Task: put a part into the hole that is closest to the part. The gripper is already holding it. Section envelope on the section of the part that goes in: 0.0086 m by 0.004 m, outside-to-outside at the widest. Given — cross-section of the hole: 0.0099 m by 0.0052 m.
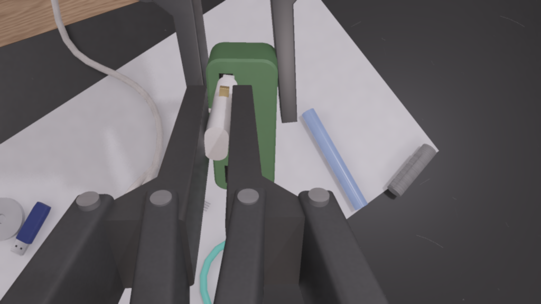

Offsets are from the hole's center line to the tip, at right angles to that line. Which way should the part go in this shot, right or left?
It should go left.

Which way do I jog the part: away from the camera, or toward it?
away

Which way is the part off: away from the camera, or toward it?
toward

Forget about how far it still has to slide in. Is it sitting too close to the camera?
Yes

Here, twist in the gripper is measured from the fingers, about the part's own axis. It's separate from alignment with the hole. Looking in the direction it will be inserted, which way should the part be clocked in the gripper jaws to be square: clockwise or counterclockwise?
Counterclockwise

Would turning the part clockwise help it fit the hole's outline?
No.
